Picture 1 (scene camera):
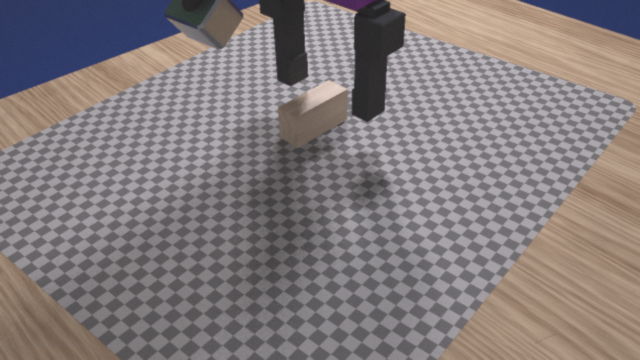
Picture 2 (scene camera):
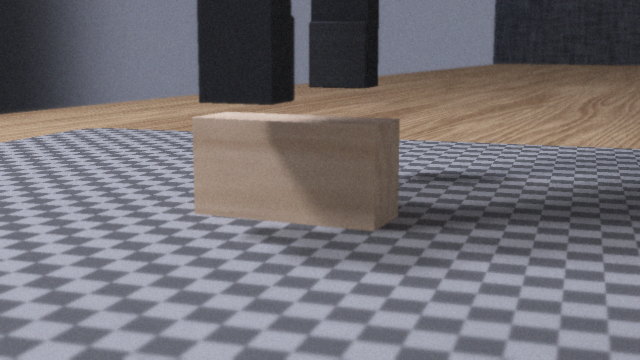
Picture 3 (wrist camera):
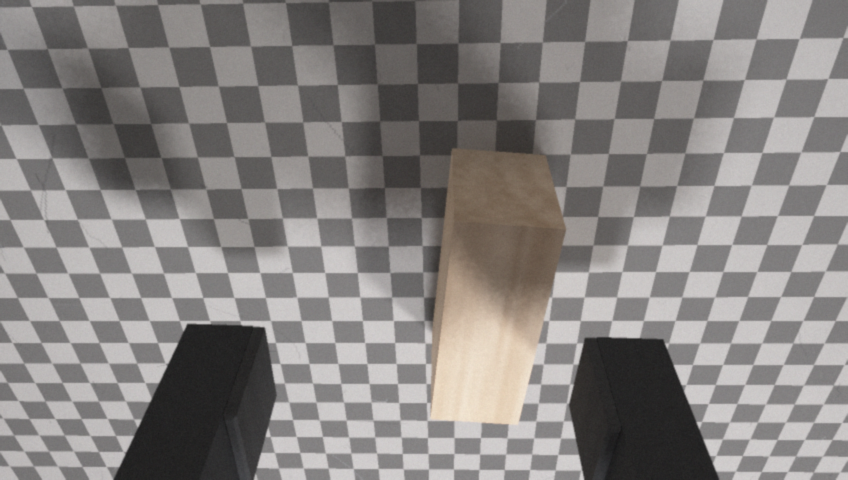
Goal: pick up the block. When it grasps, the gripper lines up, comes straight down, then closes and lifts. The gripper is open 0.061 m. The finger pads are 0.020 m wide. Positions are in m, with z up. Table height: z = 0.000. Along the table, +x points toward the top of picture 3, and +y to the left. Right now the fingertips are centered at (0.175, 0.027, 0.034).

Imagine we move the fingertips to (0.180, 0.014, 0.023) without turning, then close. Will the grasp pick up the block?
Yes.

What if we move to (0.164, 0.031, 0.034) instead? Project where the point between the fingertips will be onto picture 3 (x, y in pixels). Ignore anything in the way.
(406, 400)

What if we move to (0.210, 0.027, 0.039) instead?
(422, 237)
